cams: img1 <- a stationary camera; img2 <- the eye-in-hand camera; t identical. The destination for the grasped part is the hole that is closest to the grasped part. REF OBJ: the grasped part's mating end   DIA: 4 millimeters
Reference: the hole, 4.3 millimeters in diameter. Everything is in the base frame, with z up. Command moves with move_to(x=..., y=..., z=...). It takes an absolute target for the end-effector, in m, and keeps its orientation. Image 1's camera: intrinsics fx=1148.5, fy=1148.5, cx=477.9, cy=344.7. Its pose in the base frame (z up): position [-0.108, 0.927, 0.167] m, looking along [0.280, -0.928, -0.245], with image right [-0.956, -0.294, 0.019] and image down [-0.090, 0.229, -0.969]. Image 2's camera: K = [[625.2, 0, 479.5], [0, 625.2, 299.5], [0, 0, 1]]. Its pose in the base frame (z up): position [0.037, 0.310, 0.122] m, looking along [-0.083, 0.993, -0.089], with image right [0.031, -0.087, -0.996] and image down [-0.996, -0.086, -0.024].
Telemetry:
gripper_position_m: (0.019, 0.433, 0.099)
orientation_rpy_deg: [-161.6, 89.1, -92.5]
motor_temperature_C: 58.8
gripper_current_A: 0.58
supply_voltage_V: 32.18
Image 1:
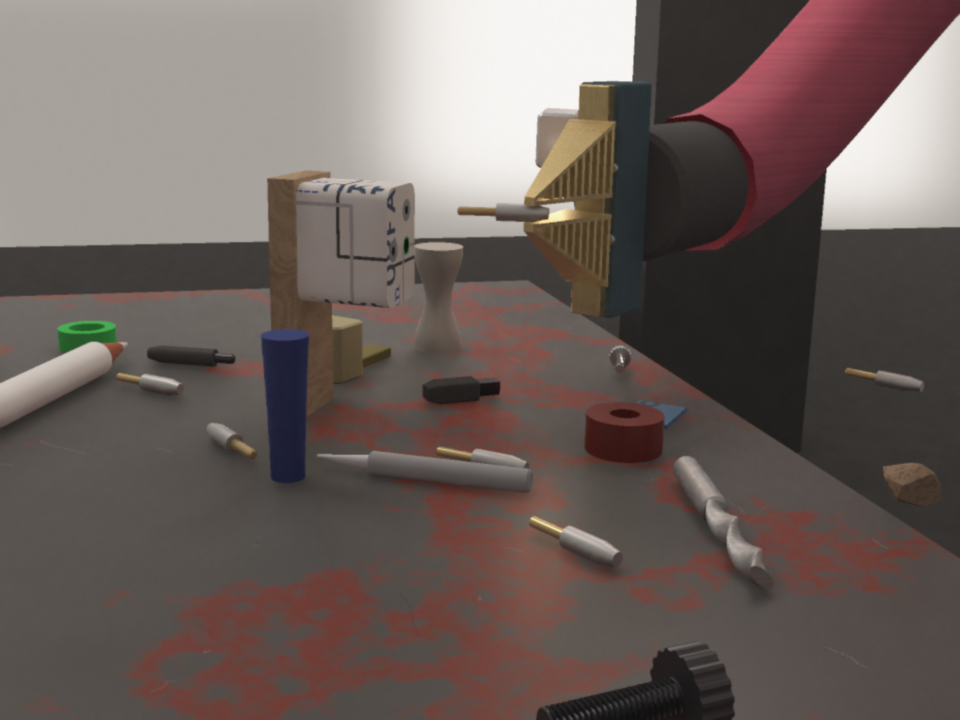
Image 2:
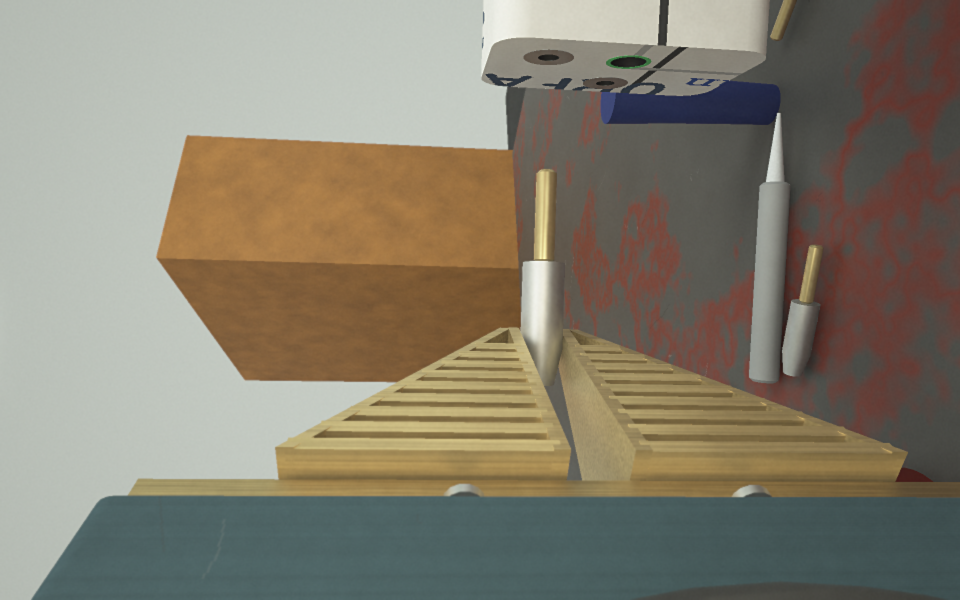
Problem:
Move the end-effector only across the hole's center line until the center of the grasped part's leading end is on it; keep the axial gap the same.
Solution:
move_to(x=0.019, y=0.438, z=0.099)
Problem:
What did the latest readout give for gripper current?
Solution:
0.58 A
